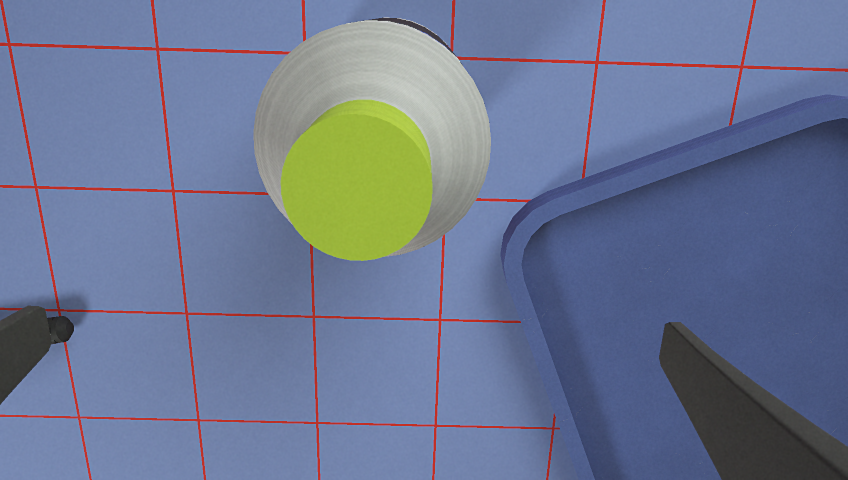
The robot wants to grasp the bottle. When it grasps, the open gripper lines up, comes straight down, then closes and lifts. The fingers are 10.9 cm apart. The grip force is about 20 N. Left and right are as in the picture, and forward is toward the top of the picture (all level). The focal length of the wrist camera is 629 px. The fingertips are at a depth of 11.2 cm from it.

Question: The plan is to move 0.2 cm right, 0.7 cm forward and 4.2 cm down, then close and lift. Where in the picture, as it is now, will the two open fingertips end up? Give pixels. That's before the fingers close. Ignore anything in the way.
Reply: (149, 214) and (610, 227)

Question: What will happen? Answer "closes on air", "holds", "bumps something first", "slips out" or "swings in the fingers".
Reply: slips out

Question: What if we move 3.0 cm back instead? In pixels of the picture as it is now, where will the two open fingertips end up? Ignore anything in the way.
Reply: (80, 464) and (642, 476)
